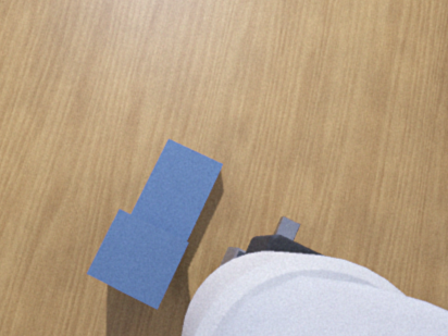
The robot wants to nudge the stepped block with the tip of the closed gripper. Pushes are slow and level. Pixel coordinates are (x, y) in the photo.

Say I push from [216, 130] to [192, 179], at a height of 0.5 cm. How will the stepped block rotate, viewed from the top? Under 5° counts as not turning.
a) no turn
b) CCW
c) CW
a
